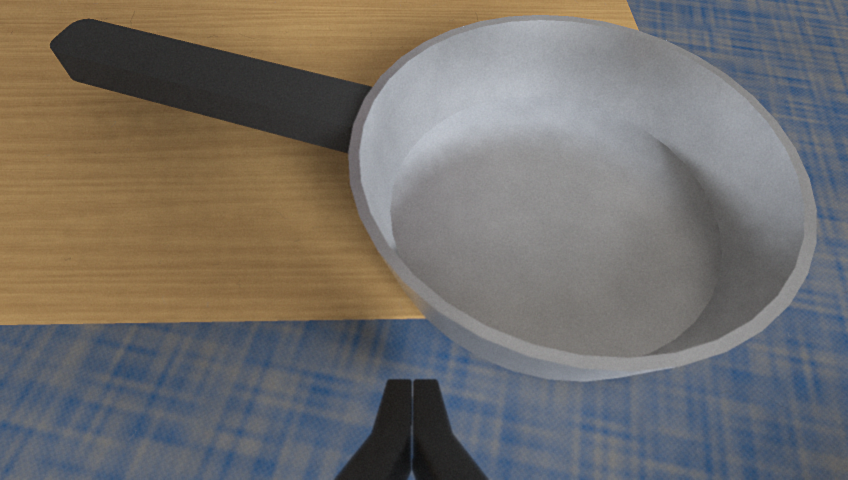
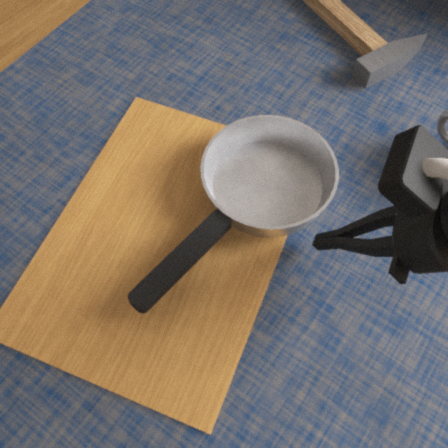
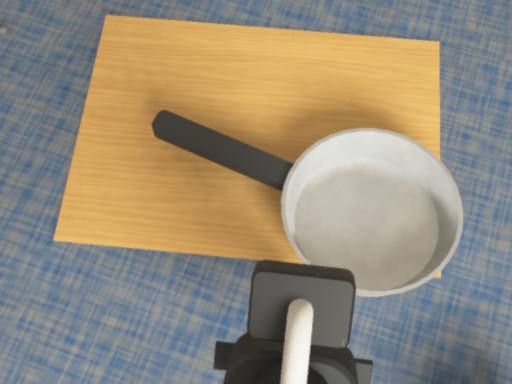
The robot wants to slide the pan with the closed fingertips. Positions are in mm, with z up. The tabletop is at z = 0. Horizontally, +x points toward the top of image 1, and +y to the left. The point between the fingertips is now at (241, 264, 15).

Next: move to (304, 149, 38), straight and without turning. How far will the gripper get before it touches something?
About 18 mm

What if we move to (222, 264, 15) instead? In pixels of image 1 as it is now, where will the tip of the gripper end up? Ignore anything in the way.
(411, 471)

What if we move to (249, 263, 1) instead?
(418, 384)

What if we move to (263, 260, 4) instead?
(425, 337)
